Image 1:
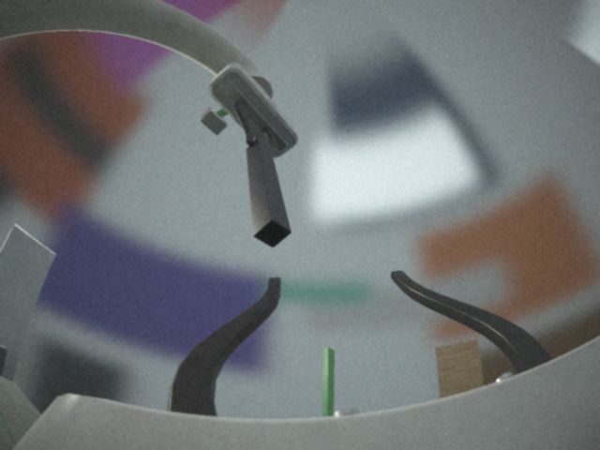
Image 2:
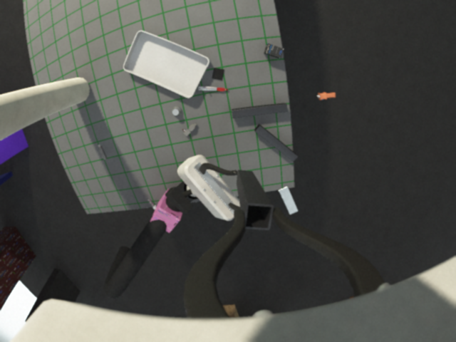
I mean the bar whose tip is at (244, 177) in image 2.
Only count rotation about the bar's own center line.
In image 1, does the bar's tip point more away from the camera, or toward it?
Toward

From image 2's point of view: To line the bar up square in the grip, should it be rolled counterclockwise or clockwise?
Counterclockwise

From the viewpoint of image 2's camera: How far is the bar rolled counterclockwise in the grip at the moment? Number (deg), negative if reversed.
-7
